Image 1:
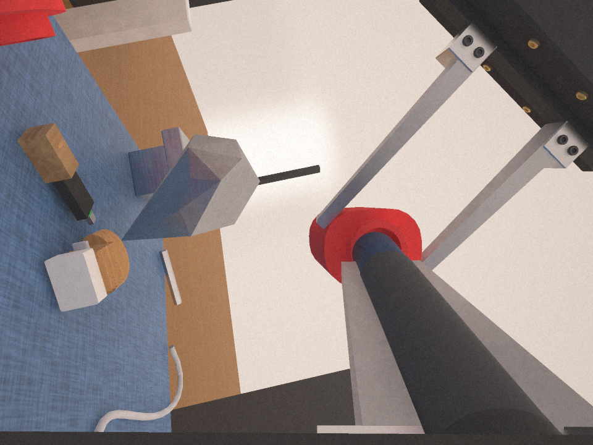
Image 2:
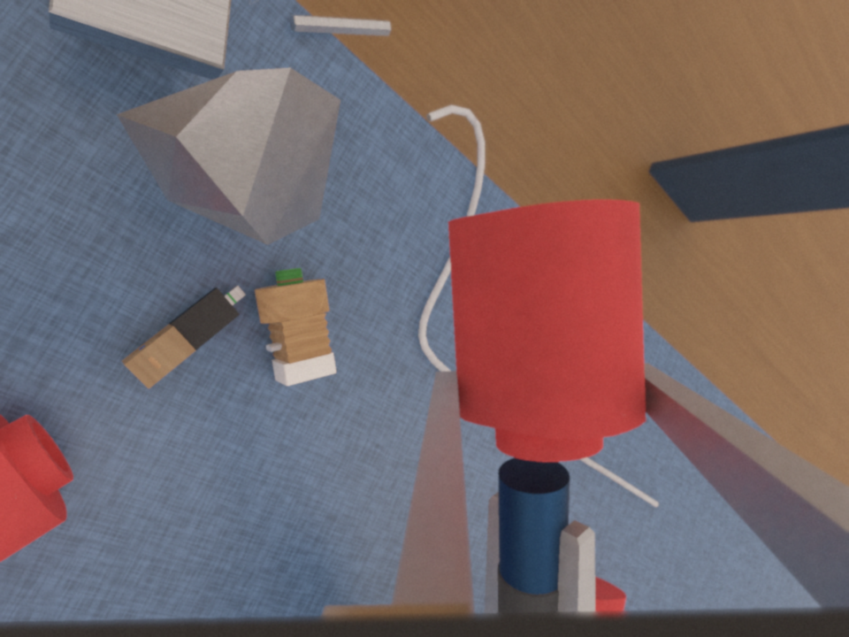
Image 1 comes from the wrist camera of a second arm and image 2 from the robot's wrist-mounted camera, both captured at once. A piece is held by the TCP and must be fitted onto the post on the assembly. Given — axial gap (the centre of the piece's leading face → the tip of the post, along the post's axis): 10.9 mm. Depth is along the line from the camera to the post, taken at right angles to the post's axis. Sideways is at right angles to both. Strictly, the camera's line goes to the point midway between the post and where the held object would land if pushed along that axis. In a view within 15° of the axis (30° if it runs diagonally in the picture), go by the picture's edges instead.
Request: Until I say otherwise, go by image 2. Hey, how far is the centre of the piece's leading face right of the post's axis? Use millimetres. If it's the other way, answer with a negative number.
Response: 4
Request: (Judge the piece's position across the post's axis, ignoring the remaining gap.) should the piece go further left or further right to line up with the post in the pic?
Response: further left
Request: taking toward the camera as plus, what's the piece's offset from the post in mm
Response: +1 mm
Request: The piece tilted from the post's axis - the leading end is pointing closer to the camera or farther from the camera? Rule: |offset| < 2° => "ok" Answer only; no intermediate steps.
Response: Closer
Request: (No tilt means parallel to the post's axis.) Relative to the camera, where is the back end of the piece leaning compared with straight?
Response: Away from the camera
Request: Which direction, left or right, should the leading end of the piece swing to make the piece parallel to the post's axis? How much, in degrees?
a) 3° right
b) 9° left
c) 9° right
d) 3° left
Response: d
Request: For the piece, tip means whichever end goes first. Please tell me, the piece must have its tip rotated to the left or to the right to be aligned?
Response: To the left.
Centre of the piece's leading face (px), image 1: (379, 250)
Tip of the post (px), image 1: (374, 253)
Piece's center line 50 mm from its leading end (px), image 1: (354, 240)
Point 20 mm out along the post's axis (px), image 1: (368, 243)
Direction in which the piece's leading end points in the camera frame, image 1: [0.10, 0.06, -0.99]
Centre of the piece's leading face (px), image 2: (548, 444)
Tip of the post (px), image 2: (533, 473)
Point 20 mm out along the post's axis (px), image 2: (534, 414)
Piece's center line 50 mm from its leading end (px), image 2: (541, 276)
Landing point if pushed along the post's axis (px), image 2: (547, 476)
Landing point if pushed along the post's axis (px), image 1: (383, 256)
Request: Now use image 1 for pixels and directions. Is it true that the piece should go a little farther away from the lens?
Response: No
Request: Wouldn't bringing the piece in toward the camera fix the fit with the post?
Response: Yes
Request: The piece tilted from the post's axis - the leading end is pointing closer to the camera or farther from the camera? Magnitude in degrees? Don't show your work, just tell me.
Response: Closer, 2°
